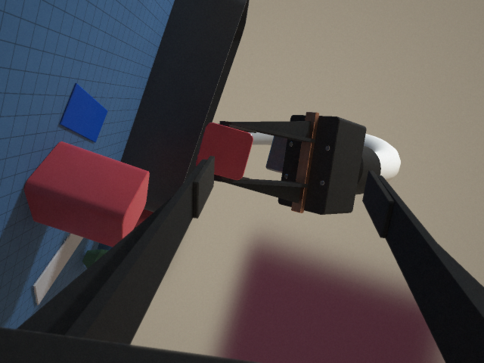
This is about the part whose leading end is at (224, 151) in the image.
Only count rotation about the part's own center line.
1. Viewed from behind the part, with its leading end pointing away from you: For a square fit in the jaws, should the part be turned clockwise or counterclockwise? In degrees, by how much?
Clockwise, 7.6 degrees
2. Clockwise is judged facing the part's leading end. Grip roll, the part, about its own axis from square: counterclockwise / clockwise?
Clockwise
